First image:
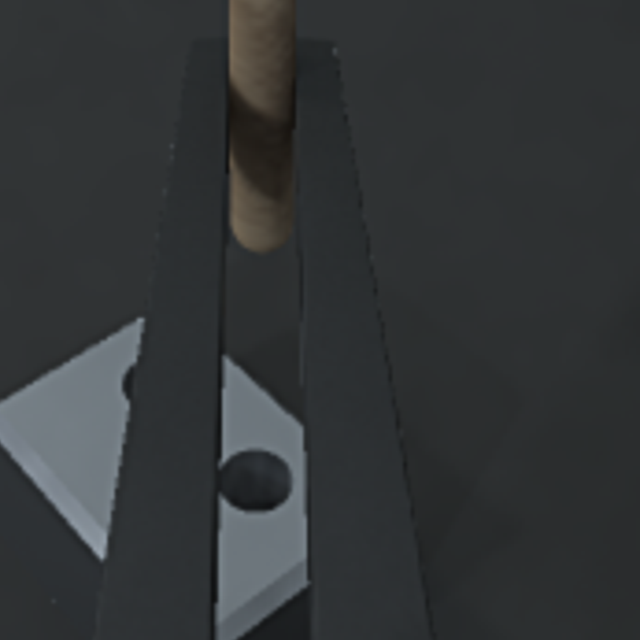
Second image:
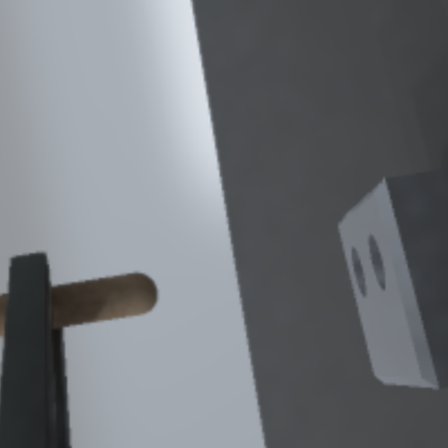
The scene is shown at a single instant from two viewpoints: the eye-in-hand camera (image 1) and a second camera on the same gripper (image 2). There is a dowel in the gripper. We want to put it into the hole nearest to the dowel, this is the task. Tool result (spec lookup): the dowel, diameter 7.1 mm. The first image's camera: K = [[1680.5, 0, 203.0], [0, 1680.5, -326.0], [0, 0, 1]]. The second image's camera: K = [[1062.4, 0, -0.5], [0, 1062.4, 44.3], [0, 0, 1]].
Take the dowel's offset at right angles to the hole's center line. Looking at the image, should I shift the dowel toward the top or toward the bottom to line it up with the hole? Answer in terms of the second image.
Shift it toward the bottom of the image.

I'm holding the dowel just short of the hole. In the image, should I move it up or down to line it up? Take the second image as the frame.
down
